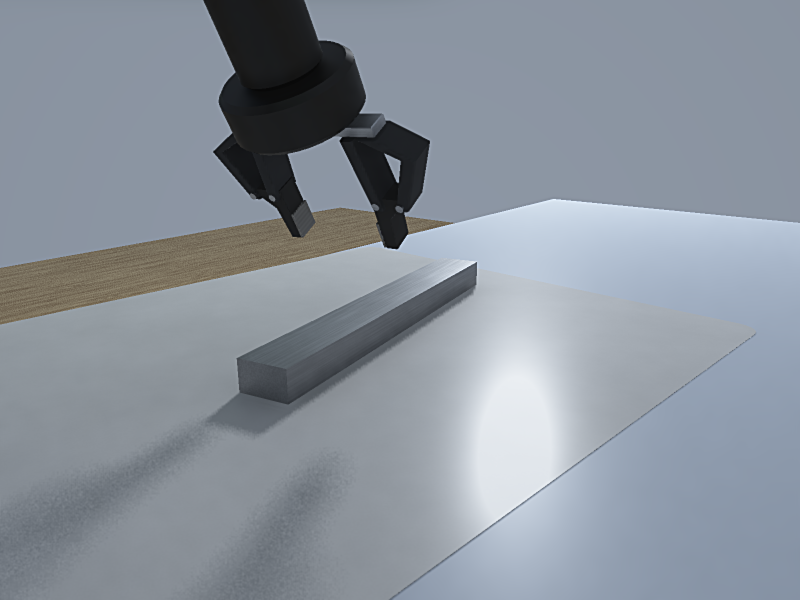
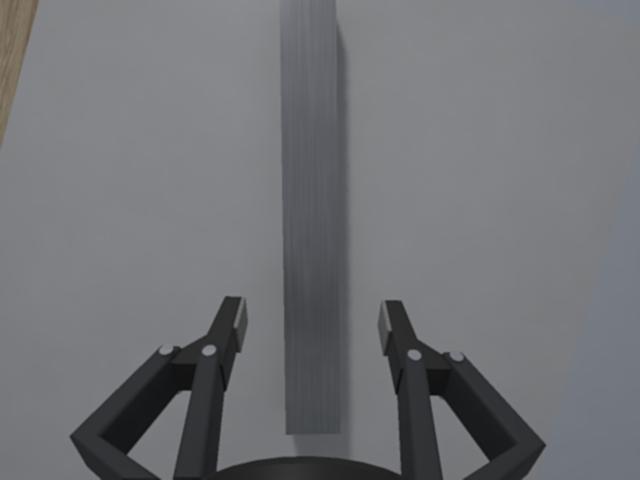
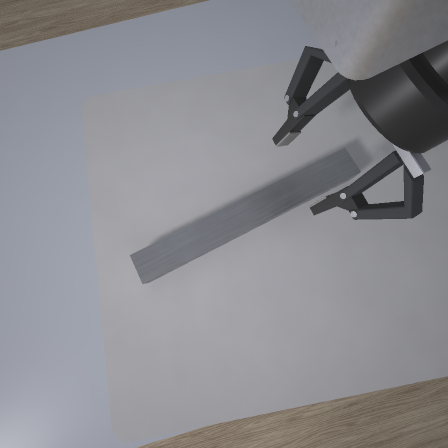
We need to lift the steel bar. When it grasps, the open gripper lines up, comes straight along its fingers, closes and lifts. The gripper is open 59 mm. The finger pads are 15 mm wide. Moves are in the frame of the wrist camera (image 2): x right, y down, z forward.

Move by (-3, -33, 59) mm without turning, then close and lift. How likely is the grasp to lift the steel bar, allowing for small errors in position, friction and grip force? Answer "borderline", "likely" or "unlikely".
borderline

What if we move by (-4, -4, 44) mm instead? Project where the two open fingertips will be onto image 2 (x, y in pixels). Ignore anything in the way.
(256, 287) and (360, 290)

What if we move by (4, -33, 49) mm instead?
(270, 237) and (371, 240)
